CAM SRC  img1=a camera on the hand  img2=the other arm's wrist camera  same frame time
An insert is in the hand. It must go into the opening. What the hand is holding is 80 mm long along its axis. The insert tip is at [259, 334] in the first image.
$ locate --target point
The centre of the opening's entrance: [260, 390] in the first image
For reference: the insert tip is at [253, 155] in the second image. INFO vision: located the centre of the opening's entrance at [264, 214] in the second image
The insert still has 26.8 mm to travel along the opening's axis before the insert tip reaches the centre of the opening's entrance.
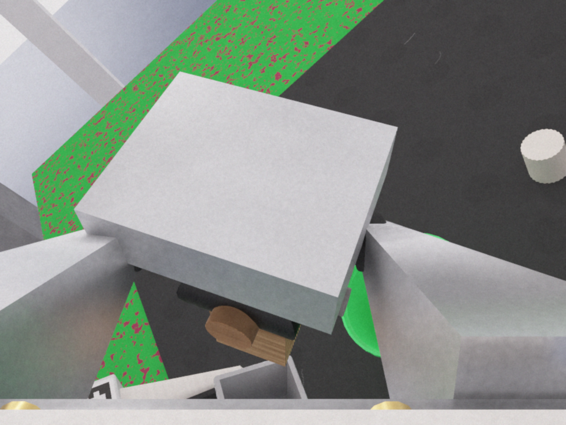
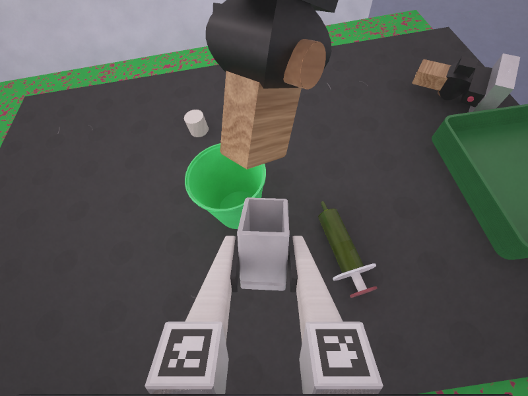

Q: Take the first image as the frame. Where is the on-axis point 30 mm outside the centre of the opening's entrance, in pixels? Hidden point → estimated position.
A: [256, 342]
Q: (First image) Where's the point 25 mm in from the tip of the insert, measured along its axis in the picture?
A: [256, 297]
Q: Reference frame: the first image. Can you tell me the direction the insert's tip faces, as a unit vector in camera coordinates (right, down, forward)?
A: [0.00, 0.60, 0.80]
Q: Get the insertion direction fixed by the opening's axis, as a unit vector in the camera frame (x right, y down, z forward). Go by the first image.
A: [0.01, 0.72, 0.69]
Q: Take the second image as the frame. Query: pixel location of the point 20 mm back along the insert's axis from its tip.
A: [261, 104]
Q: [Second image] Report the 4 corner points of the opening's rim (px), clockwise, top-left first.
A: [248, 199], [283, 200], [284, 232], [242, 230]
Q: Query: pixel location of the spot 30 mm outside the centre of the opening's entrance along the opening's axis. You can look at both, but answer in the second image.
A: [265, 150]
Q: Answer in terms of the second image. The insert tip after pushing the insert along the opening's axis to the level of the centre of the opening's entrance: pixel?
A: [254, 211]
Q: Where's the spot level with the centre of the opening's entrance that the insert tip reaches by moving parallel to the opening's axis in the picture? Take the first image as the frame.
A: [262, 377]
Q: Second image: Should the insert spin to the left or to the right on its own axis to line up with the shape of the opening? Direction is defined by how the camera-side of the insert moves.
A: right
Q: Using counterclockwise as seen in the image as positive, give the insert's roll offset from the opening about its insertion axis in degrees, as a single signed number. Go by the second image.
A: -39
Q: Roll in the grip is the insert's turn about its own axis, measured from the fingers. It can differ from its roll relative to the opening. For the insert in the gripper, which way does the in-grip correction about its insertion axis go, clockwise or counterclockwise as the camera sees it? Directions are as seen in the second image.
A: counterclockwise
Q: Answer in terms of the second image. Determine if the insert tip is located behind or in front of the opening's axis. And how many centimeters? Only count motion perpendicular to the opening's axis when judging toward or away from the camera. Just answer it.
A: 0.25 cm behind
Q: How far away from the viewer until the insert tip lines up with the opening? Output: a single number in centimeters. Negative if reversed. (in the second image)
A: -0.25
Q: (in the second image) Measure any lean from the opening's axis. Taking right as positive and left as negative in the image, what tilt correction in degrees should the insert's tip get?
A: 9°
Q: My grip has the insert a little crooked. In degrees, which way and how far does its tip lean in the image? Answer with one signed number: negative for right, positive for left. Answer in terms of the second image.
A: 9°
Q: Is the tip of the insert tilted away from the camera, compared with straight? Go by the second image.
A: Yes
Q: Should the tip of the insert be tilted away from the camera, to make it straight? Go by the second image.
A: No
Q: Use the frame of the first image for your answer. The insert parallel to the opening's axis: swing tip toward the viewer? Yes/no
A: yes
